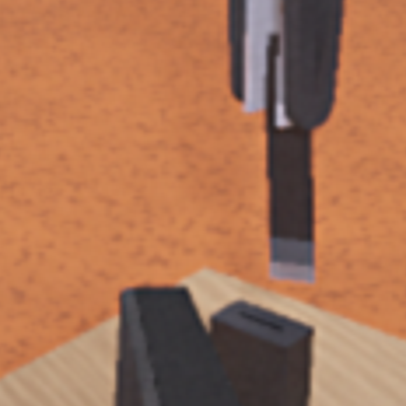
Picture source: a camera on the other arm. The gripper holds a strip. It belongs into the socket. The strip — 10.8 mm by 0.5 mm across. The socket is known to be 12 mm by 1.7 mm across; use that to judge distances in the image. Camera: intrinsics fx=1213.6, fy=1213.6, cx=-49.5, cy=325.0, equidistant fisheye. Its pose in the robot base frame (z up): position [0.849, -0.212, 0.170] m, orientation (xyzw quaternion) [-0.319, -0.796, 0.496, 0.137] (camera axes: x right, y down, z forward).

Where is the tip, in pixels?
(292, 280)
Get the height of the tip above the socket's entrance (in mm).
5 mm
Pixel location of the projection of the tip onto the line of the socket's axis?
(262, 301)
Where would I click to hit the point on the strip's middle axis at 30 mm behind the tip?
(289, 154)
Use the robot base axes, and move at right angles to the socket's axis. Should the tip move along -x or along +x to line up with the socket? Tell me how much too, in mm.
+x, 13 mm
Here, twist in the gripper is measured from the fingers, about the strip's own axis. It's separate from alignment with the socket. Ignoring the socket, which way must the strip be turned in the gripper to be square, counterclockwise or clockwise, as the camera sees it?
It must be turned clockwise in the gripper.
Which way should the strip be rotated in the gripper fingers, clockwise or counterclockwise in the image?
Clockwise
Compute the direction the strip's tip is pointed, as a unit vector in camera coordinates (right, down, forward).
[0.13, 0.89, 0.43]
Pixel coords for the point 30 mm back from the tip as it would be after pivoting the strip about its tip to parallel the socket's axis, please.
(295, 155)
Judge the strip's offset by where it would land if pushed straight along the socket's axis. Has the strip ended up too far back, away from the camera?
Yes
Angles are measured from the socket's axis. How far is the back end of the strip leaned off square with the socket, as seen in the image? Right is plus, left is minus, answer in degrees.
-2.3°
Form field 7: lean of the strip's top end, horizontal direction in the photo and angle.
Left, 2.3°
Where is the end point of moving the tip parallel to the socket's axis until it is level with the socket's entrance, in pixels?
(291, 299)
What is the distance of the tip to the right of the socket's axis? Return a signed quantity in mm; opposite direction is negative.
7
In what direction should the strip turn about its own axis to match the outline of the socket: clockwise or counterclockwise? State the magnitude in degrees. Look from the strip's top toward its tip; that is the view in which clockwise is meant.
Can't tell exactly from this view: somewhere between 40.0 degrees clockwise and 5.0 degrees clockwise. A closer look or another angle would help.
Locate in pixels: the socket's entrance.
(261, 320)
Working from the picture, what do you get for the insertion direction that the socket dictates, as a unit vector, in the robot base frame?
[0.00, 0.00, -1.00]
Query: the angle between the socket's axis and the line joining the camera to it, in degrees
61.6 degrees
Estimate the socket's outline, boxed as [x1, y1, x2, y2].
[237, 311, 285, 330]
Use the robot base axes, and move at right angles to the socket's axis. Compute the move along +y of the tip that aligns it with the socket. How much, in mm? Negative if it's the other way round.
1
